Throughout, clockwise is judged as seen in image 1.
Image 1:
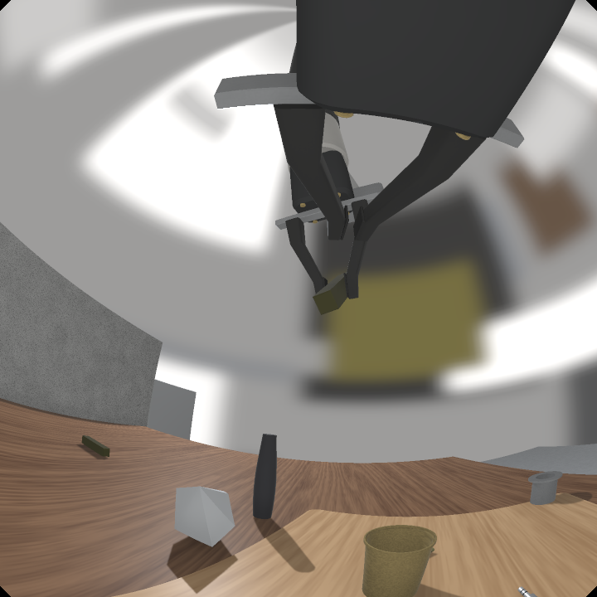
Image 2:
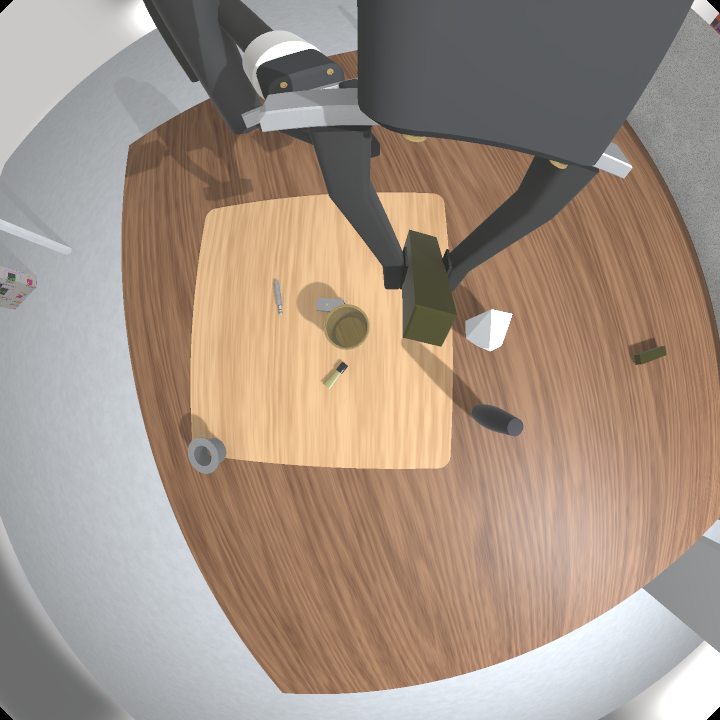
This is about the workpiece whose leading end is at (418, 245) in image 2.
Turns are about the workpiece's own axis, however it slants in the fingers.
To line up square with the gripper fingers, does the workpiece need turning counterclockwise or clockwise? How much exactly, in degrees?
Clockwise, 11.4°
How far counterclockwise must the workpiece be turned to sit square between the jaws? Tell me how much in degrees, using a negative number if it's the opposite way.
-11.4
